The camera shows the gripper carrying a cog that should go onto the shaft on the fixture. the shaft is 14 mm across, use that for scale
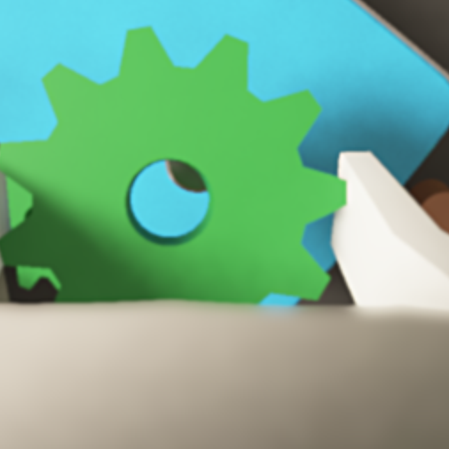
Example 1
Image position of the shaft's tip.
(197, 163)

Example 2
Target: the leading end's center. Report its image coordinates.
(169, 198)

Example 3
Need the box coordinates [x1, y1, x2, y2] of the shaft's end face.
[168, 135, 225, 190]

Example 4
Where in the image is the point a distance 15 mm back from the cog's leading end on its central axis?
(169, 202)

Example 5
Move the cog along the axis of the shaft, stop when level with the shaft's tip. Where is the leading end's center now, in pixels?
(178, 173)

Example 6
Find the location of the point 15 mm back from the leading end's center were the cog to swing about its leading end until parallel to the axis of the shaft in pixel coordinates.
(160, 225)

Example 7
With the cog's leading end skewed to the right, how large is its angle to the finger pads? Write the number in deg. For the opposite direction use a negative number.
0

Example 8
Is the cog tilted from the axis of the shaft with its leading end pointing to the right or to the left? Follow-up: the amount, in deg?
Left, 1°

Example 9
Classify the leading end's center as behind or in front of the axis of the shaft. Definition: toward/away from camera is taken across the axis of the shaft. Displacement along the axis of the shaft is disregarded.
Behind

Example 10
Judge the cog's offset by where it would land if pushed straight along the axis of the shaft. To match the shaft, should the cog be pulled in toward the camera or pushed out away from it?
Pulled in

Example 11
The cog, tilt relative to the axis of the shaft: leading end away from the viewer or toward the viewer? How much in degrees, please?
Away, 16°

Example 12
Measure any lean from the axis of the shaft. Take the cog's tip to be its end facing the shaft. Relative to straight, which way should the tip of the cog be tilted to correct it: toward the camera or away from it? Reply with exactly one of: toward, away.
toward
